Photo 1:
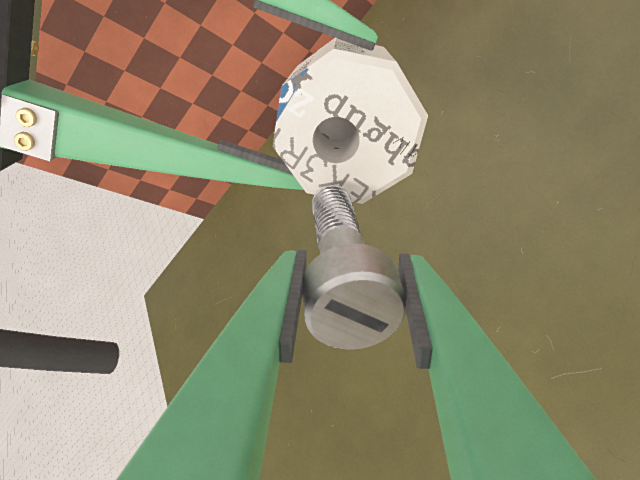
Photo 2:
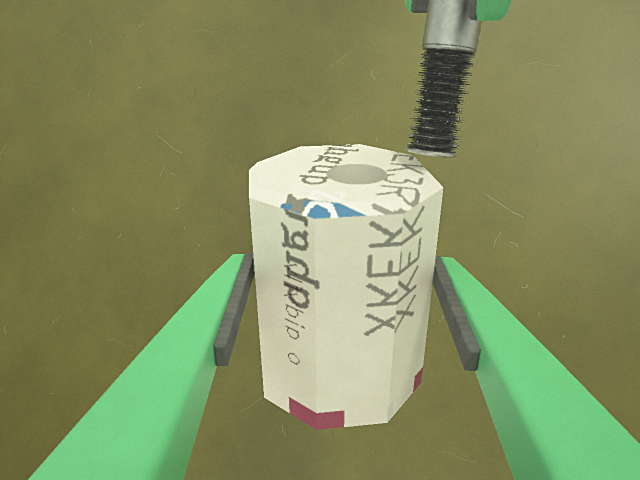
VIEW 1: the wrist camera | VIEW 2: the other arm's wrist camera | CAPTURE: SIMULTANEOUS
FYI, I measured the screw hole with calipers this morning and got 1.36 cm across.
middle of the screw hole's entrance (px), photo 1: (336, 140)
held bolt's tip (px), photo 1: (331, 201)
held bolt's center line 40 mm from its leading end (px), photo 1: (350, 288)
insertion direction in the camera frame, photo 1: [0.05, -0.42, 0.90]
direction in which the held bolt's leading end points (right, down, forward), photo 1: [-0.10, -0.57, 0.82]
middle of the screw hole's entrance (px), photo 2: (356, 173)
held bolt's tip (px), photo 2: (431, 153)
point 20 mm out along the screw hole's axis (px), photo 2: (359, 81)
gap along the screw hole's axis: 0.32 cm
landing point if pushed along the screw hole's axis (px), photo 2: (429, 167)
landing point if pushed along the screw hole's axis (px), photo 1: (331, 197)
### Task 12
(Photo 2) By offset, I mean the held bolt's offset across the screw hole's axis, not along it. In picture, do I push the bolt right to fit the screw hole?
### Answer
No
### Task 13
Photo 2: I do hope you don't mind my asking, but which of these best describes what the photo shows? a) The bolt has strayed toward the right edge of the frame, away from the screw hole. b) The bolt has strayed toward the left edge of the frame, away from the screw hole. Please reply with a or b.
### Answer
a
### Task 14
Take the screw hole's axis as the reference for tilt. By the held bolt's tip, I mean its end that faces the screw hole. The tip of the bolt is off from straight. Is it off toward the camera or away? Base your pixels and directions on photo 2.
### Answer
toward
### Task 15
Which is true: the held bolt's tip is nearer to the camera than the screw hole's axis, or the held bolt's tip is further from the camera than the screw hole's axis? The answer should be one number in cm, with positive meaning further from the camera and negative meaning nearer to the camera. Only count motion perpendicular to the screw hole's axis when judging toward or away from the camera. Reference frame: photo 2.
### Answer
0.67
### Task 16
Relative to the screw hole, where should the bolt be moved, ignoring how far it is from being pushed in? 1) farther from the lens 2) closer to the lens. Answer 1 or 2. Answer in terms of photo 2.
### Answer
2
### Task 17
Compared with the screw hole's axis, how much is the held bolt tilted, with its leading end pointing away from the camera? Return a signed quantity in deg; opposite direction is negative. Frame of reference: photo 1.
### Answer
-9
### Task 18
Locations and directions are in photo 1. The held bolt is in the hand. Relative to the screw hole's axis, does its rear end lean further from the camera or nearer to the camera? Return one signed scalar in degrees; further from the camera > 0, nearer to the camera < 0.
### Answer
9
